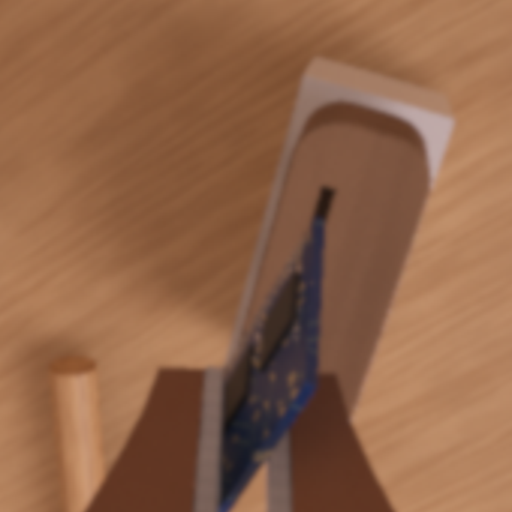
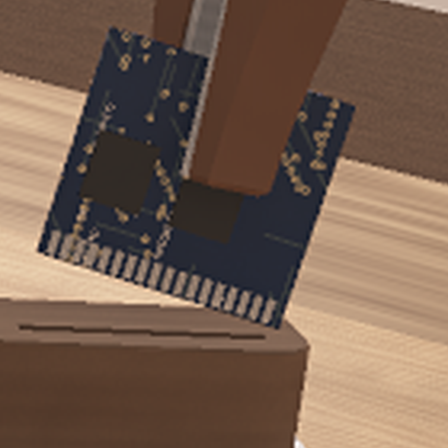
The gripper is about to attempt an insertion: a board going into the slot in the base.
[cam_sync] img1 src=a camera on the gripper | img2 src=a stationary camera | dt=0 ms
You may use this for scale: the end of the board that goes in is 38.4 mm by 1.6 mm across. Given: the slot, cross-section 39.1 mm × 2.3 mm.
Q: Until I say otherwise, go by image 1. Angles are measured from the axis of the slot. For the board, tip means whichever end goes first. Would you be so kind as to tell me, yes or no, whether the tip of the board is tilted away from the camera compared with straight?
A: No

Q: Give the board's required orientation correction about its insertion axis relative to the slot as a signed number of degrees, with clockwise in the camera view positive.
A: -12°

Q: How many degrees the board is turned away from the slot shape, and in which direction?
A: 12° clockwise

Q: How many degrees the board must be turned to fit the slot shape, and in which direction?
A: 12° counterclockwise

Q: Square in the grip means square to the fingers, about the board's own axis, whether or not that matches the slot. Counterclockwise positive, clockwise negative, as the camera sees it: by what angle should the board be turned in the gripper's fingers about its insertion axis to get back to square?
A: 23°

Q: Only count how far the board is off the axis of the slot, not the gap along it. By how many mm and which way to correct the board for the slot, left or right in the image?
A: 4.3 mm right

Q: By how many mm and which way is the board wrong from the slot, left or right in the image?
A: 4.3 mm left

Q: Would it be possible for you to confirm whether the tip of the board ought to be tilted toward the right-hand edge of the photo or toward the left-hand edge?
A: It ought to be tilted toward the right-hand edge.

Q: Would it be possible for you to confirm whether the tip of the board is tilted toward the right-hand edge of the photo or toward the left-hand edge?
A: It is tilted toward the left-hand edge.

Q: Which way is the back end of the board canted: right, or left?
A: It's canted right.
